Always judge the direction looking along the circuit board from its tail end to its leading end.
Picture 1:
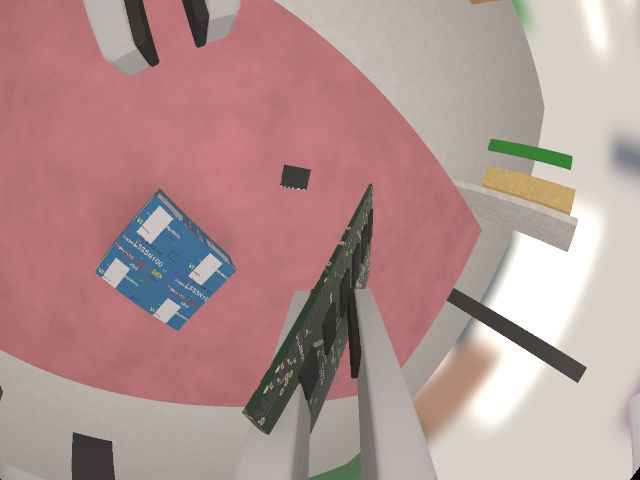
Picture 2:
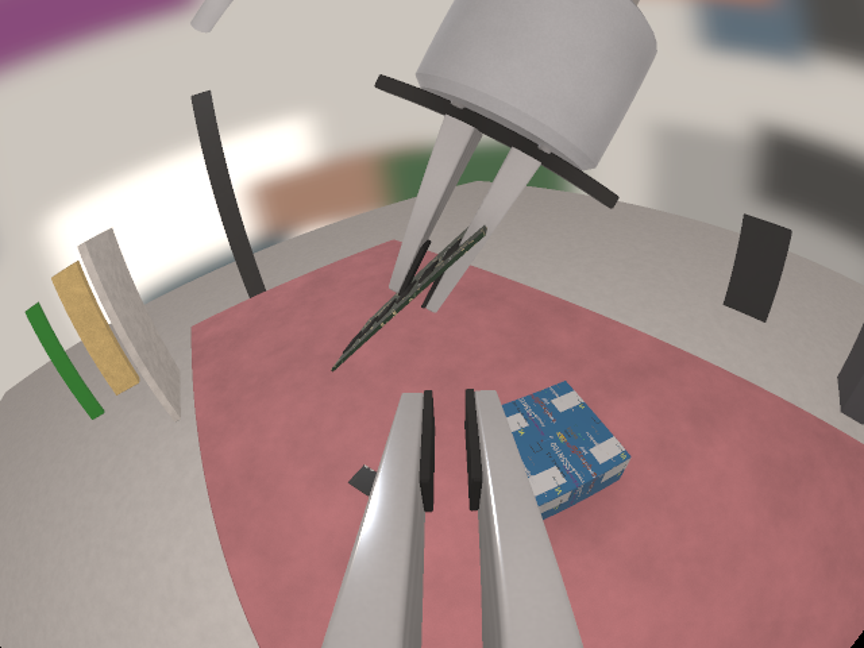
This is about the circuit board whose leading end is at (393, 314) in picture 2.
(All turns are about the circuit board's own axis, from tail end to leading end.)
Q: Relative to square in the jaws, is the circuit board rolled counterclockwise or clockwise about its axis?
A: Counterclockwise
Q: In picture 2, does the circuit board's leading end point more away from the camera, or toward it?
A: Toward
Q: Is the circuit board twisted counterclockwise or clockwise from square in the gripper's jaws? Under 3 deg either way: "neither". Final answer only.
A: Counterclockwise
